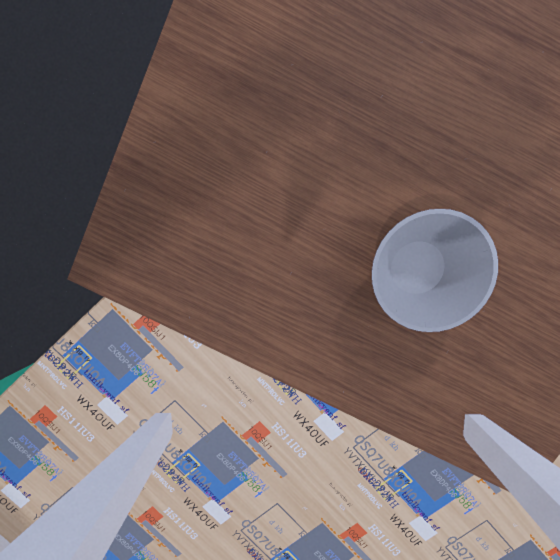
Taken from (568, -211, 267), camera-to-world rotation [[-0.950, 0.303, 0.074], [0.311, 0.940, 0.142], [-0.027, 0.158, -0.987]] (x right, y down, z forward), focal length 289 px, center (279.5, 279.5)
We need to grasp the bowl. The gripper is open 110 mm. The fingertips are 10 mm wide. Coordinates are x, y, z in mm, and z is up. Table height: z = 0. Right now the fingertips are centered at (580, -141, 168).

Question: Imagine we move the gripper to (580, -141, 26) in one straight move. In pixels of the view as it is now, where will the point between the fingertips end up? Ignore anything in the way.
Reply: (300, 316)

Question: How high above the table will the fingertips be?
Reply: 26 mm

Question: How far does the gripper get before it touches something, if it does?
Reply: All the way

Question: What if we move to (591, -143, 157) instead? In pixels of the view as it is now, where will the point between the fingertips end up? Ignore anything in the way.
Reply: (286, 408)

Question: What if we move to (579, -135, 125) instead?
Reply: (312, 380)

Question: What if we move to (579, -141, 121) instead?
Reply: (310, 366)

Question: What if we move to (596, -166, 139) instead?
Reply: (261, 345)

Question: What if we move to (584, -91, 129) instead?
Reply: (329, 460)

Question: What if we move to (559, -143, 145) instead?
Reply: (355, 373)

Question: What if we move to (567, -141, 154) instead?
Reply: (342, 394)
